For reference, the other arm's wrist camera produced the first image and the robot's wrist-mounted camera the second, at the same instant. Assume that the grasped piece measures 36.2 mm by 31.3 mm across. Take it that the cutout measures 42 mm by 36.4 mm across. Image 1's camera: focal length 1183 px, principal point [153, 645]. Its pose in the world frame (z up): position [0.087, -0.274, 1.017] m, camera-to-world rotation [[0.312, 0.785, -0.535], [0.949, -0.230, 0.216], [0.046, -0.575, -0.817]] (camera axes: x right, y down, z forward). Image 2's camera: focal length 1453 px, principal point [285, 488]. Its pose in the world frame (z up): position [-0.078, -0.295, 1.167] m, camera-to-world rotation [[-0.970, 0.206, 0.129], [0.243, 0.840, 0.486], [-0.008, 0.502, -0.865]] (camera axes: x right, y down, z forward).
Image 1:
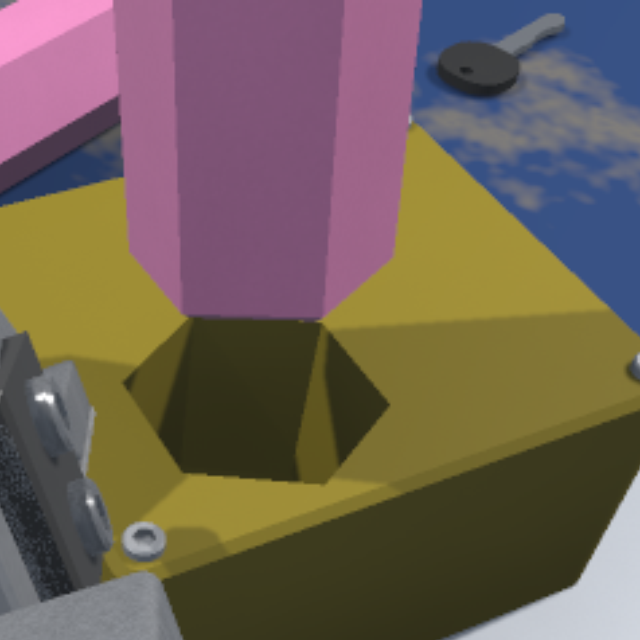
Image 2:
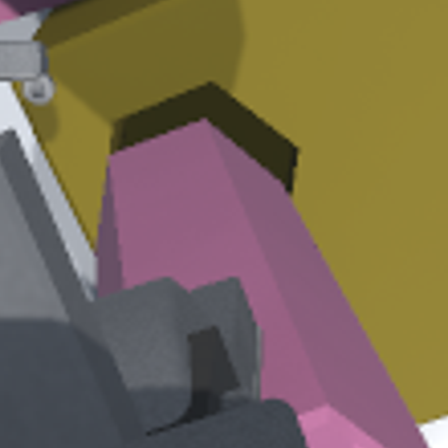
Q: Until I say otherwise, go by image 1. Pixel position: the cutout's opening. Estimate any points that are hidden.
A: [256, 393]

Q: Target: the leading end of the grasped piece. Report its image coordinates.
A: [259, 262]

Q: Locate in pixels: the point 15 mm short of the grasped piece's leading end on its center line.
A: [261, 155]

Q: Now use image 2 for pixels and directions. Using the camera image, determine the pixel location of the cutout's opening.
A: [200, 186]

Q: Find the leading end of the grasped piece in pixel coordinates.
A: [187, 217]

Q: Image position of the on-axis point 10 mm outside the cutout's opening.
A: [196, 203]

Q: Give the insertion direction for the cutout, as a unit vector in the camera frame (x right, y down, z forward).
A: [0.01, -0.50, 0.86]

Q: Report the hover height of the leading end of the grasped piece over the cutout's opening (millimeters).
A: 24.9

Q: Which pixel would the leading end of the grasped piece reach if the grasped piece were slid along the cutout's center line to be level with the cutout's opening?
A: [195, 174]

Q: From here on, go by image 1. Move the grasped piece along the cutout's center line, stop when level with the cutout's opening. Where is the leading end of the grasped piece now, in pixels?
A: [240, 397]

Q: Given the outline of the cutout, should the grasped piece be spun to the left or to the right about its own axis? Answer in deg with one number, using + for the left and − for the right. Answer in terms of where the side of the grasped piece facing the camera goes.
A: -3

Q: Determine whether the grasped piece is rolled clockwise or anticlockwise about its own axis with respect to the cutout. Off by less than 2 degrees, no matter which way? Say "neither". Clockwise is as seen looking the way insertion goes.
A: clockwise

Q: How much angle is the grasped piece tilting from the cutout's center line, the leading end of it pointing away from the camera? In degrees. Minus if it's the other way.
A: -7

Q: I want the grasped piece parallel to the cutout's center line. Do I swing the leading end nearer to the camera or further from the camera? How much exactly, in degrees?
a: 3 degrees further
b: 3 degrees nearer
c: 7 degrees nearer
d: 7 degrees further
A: d

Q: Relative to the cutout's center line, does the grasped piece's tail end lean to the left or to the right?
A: left

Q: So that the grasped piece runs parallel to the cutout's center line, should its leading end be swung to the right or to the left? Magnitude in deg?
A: 6 degrees left

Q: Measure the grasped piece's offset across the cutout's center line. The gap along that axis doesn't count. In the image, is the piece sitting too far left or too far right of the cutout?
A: Left

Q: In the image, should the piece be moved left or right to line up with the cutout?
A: Right

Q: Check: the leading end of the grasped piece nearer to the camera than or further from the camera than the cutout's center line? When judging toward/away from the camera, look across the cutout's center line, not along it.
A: nearer

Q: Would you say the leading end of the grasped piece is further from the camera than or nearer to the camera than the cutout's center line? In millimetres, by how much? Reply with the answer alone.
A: 1.3 mm nearer

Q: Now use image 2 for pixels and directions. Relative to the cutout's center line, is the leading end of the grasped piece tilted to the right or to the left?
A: left

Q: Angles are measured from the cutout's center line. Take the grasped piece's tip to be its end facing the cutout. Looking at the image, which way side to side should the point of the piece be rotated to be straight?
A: Right

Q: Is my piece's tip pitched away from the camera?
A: Yes.

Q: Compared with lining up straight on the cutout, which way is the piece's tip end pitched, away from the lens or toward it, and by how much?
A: Away from the lens, 6°

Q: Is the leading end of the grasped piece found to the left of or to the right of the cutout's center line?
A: left

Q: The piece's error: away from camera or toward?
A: Toward the camera.
